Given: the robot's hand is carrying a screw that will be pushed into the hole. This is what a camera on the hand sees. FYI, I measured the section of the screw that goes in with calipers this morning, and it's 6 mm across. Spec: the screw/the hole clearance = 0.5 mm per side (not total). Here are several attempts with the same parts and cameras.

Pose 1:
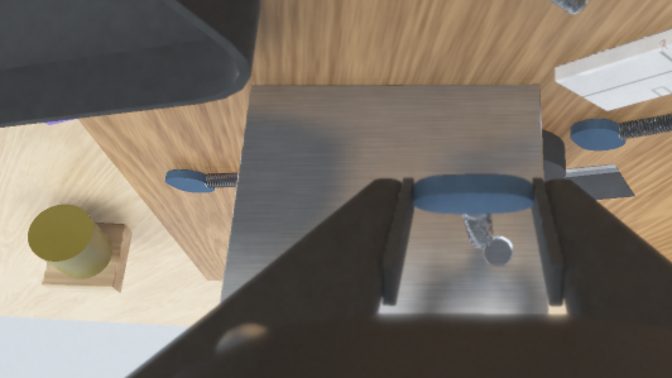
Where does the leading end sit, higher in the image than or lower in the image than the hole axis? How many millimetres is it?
0.8 mm higher

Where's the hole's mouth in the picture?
(498, 251)

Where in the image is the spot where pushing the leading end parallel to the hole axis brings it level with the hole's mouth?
(481, 248)

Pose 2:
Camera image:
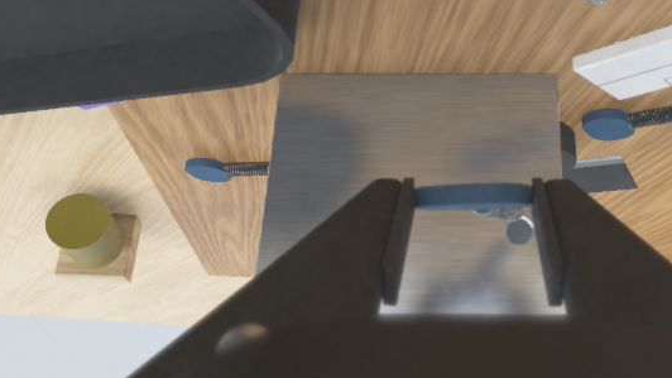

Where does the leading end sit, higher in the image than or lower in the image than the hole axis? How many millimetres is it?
0.4 mm lower

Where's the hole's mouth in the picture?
(519, 230)

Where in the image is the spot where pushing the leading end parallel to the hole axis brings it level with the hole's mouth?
(507, 231)

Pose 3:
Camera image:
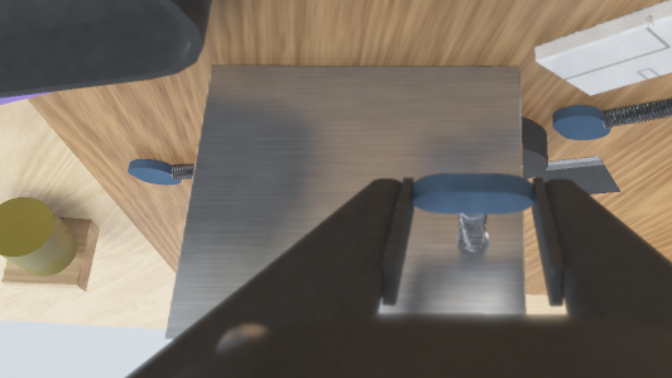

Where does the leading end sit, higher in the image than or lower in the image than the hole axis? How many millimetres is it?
0.0 mm

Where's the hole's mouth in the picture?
(472, 241)

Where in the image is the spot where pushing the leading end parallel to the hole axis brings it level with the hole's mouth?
(472, 241)

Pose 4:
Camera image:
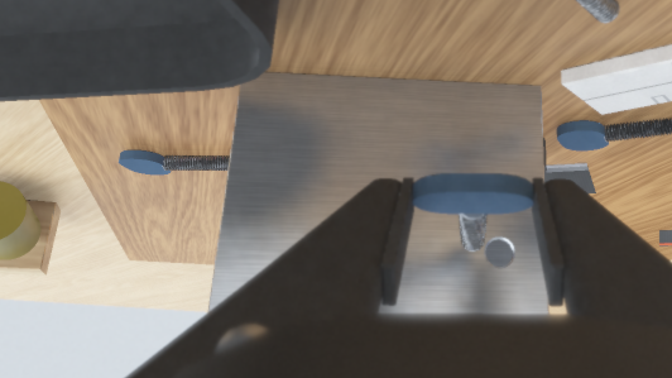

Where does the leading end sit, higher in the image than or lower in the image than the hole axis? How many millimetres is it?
0.8 mm higher

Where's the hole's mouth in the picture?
(499, 252)

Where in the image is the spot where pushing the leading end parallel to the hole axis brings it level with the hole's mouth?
(466, 248)

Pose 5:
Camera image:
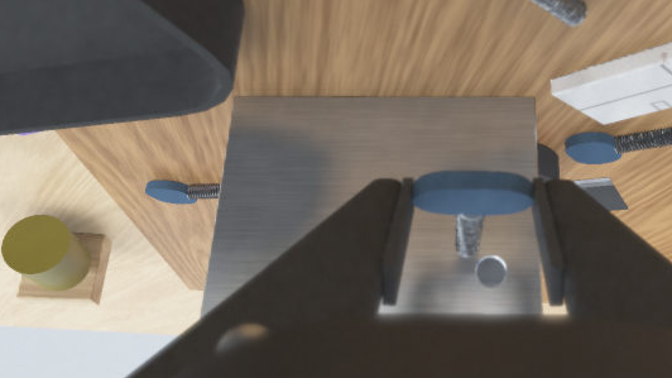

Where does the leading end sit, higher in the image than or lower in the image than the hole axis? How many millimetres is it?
4.4 mm higher

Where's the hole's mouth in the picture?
(491, 271)

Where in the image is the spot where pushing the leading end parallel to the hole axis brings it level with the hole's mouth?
(467, 253)

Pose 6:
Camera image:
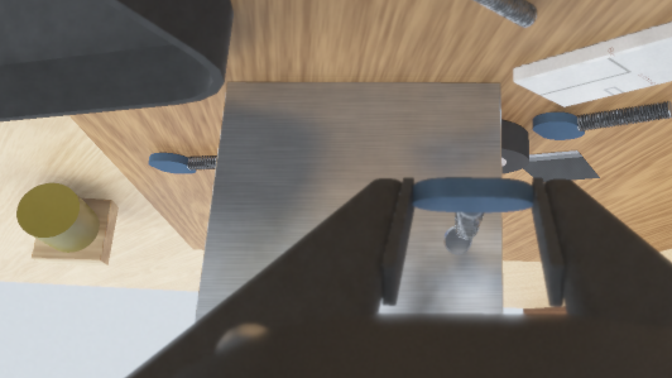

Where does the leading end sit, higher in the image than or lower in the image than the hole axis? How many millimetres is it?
1.2 mm lower

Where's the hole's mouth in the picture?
(457, 240)

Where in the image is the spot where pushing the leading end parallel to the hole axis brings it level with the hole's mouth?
(467, 244)

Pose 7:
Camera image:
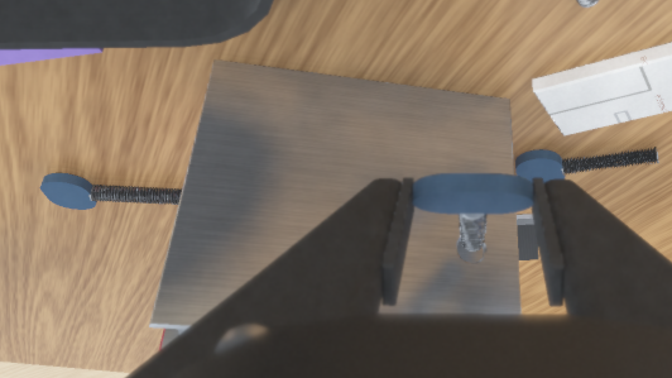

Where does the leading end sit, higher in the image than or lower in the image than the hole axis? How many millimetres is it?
1.6 mm lower

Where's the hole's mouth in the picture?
(471, 248)

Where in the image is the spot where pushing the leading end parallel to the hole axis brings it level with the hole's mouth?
(463, 253)

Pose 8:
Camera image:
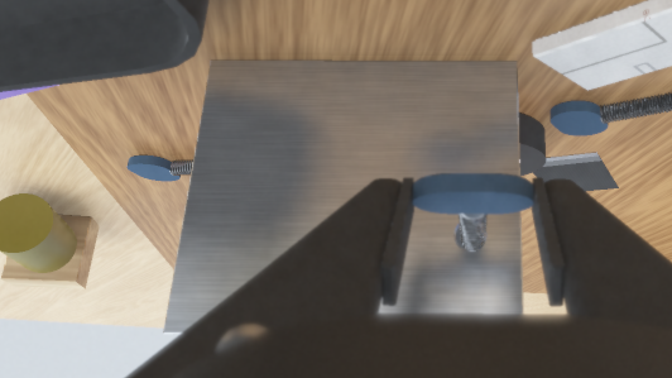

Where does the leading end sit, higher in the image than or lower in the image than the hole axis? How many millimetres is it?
1.6 mm lower

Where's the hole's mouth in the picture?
(470, 235)

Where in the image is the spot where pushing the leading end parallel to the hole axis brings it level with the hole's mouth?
(472, 241)
